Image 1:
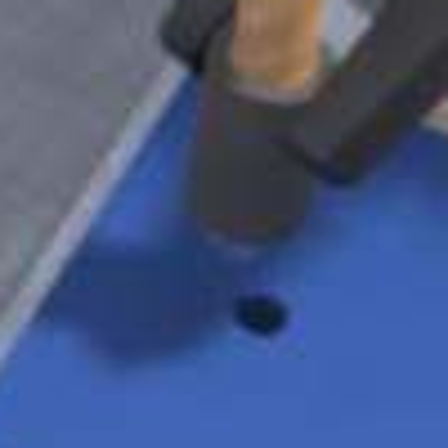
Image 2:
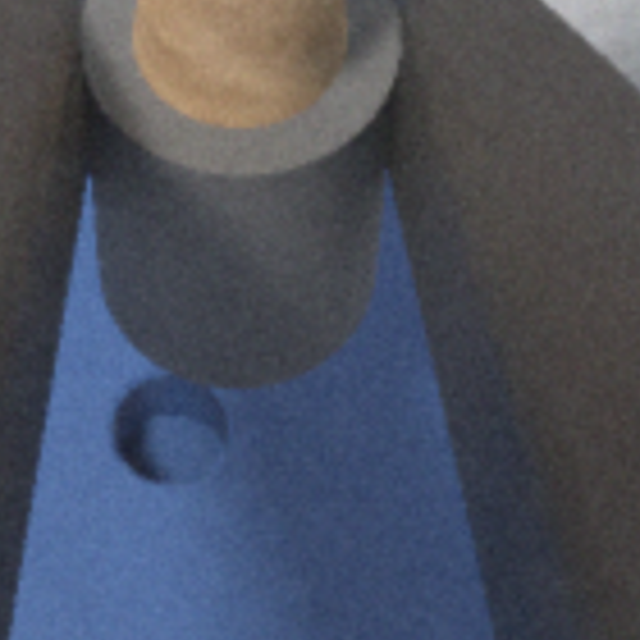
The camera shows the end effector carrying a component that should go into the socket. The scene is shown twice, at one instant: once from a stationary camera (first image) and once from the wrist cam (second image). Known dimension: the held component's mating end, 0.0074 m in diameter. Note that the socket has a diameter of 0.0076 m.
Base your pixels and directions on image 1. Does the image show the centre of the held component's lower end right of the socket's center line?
no
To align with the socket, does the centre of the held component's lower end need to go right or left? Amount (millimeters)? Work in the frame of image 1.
right, 5 mm
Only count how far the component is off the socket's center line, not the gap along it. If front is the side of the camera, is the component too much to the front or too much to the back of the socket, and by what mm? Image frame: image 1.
Too much to the back, 1 mm.
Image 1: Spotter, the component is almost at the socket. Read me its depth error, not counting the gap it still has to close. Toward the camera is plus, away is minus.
-1 mm
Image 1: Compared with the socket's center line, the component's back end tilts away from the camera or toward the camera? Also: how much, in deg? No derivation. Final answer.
0°
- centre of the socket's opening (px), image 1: (260, 313)
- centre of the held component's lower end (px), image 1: (237, 239)
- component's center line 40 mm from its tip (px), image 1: (281, 14)
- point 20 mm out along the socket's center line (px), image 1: (281, 206)
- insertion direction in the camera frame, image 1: [-0.12, 0.82, 0.55]
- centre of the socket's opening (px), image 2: (170, 425)
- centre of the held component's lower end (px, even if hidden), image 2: (236, 310)
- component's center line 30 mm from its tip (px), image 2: (239, 59)
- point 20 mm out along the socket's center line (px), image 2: (165, 288)
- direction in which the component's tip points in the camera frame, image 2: [0.00, 0.60, 0.80]
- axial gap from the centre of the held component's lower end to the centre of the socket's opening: 12 mm
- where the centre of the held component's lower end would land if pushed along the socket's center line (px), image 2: (235, 389)
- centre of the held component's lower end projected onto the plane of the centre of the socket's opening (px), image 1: (225, 301)
